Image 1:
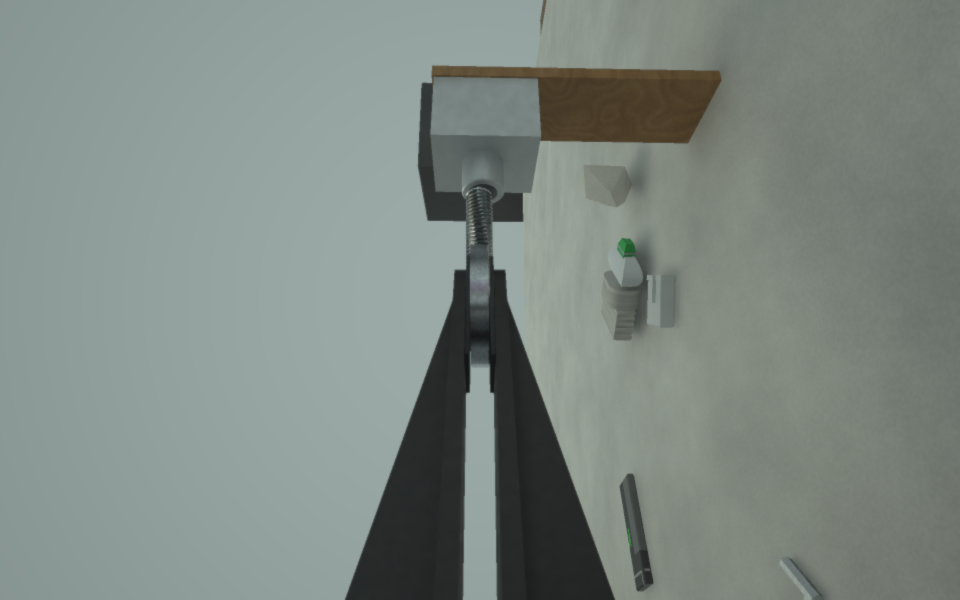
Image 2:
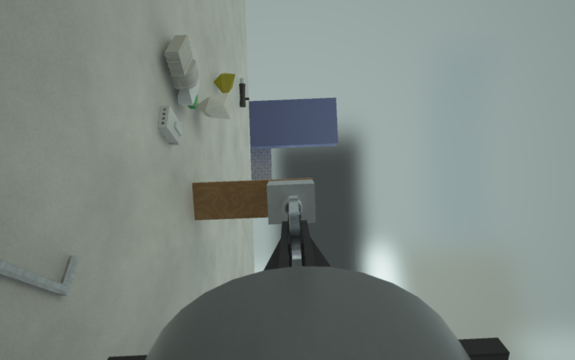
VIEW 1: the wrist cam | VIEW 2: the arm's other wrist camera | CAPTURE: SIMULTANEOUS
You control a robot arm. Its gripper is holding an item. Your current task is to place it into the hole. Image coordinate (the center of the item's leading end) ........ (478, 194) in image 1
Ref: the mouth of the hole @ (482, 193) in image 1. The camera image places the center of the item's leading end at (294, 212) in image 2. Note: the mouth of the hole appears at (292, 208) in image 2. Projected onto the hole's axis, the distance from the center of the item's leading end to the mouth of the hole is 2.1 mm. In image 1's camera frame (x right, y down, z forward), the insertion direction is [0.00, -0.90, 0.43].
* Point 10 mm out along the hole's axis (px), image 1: (482, 220)
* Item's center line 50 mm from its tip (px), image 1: (480, 351)
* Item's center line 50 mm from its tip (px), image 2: (295, 233)
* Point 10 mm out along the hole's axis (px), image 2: (292, 212)
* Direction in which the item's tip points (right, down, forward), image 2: [0.02, -0.11, 0.99]
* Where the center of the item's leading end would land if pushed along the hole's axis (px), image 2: (294, 211)
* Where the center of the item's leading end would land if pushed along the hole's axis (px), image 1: (479, 189)
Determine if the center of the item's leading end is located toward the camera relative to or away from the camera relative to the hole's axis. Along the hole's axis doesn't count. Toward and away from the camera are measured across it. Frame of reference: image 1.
Toward
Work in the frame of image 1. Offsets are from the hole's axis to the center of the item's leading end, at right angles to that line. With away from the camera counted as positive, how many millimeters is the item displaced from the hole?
-2.0 mm
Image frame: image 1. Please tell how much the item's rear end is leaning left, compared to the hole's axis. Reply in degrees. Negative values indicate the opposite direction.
-1
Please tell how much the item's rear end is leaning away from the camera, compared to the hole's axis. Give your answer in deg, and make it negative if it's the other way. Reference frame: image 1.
+1
